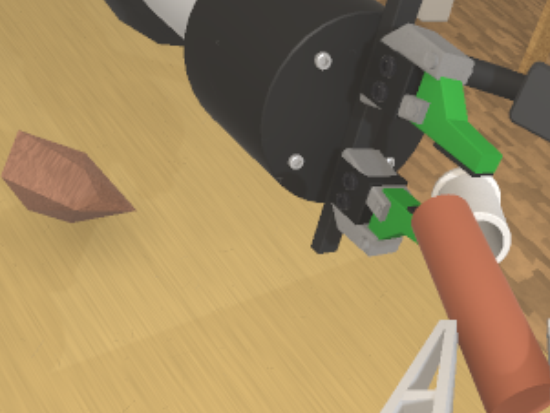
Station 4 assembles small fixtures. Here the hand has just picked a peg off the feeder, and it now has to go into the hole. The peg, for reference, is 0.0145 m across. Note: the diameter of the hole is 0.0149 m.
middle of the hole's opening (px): x=477, y=243
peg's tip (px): x=440, y=217
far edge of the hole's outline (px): x=481, y=265
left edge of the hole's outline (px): x=451, y=249
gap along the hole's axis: 1.28 cm
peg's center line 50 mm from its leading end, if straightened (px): x=465, y=369
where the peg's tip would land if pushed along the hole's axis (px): x=436, y=193
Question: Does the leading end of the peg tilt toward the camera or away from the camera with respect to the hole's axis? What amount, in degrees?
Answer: toward, 18 degrees
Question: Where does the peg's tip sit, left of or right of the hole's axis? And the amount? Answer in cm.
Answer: left, 0.77 cm
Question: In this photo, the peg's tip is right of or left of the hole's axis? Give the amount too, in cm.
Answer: left, 0.77 cm
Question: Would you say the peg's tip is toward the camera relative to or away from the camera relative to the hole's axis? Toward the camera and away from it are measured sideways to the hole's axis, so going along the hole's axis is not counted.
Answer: toward
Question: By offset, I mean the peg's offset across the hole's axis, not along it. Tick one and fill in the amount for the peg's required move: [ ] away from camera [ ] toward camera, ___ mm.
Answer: Away from camera, 17.3 mm
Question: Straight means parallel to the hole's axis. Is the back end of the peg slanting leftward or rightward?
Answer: It slants rightward.
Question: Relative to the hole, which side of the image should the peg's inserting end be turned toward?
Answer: Right
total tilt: 20 degrees
